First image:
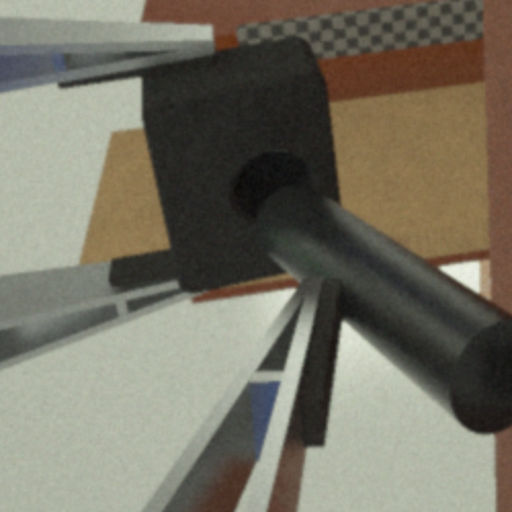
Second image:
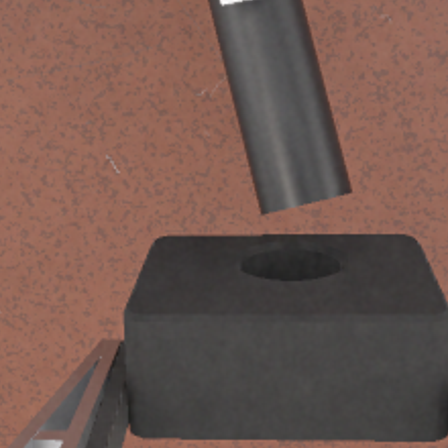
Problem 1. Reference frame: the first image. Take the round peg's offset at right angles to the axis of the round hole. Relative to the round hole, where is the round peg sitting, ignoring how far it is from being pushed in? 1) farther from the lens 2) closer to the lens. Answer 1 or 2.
1
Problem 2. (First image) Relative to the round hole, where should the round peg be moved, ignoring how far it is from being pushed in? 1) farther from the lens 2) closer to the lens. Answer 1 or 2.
2
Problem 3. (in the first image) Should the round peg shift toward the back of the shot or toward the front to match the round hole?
Toward the front
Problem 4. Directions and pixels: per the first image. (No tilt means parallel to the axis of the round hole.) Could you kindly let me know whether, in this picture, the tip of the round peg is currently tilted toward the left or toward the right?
The tip is tilted toward the left.
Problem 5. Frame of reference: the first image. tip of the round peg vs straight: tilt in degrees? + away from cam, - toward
+12°
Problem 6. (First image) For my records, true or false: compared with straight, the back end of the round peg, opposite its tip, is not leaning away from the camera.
True
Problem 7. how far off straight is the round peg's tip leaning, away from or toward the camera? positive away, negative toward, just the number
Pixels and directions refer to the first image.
+12°
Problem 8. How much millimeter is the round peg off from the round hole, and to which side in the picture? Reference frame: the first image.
1.6 mm to the right
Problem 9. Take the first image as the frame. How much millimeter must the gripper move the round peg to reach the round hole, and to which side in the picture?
1.6 mm to the left
